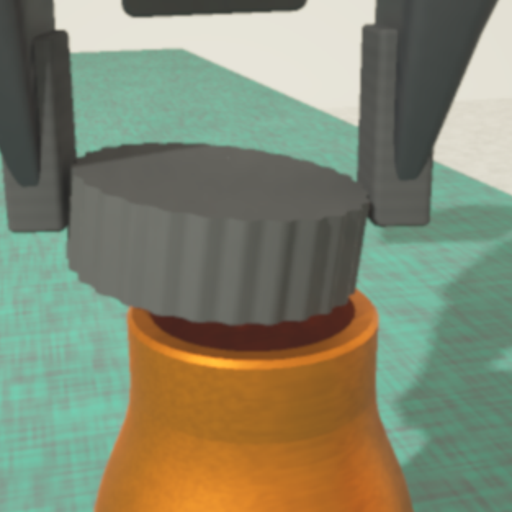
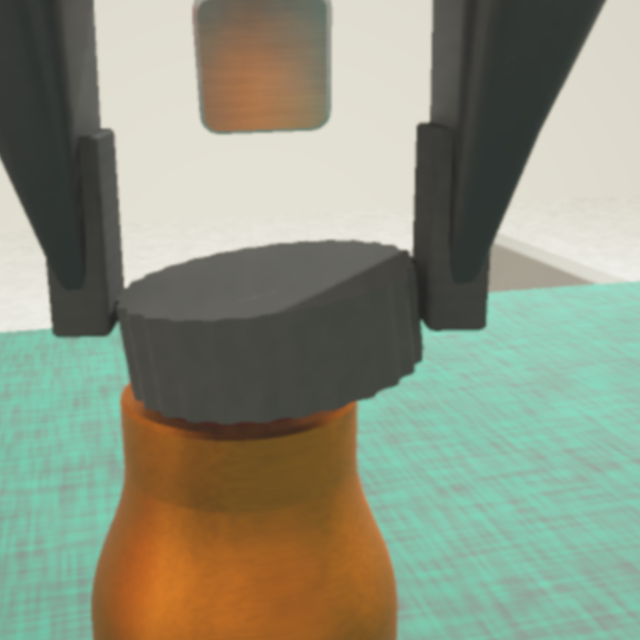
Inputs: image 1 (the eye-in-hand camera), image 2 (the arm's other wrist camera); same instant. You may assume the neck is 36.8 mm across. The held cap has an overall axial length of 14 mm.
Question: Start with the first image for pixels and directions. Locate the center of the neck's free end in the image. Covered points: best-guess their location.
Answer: [251, 306]

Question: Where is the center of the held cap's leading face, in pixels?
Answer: [211, 263]

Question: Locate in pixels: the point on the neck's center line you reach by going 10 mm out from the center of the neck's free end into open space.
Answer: [251, 241]

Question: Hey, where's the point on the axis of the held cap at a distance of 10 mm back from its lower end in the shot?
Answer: [218, 199]

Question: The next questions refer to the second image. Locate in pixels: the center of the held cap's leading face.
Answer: [276, 362]

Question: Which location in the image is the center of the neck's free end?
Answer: [238, 386]

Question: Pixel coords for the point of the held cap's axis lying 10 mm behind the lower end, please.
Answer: [267, 298]

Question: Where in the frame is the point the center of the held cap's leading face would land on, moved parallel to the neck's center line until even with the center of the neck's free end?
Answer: [276, 395]

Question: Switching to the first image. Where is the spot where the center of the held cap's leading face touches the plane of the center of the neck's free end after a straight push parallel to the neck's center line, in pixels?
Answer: [212, 295]

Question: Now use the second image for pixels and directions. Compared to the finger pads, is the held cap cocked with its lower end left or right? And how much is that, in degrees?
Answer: 7 degrees right

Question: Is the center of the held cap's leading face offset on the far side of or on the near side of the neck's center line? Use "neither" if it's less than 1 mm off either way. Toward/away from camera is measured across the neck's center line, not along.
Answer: near side

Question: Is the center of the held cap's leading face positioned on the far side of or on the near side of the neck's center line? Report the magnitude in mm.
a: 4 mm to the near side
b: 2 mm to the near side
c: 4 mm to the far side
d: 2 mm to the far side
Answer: a

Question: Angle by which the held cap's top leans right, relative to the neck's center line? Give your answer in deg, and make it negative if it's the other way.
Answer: -7

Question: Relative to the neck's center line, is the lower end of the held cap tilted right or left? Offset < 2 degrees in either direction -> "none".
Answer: right

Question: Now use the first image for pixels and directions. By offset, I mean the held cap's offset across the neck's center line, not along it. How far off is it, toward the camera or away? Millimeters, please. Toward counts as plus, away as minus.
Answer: -4 mm
